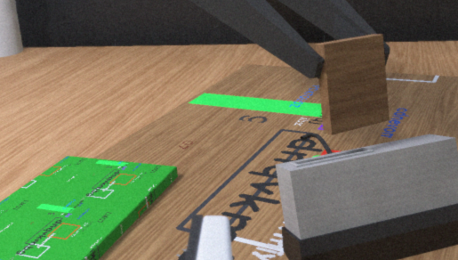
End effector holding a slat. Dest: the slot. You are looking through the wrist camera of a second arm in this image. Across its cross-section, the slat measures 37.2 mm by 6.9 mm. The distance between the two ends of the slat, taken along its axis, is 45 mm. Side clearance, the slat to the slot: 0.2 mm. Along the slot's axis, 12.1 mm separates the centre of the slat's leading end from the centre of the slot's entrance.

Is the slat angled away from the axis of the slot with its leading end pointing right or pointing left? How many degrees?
Left, 4°

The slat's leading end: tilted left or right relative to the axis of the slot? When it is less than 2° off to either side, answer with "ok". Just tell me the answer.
Left

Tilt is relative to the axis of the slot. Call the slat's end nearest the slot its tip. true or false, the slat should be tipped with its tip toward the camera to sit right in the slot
true

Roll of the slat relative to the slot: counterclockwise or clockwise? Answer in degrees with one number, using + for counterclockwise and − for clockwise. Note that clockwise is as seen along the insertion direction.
13

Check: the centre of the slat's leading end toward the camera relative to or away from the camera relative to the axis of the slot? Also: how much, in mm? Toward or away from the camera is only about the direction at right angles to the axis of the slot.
Unclear from this view: somewhere between 4.0 mm away and 16.0 mm away. A closer look or another angle would help.
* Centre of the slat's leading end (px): [357, 126]
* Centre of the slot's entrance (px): [331, 155]
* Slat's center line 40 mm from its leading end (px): [350, 49]
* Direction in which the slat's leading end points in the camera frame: [0.11, 0.99, 0.11]
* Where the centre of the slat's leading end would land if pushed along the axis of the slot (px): [360, 150]
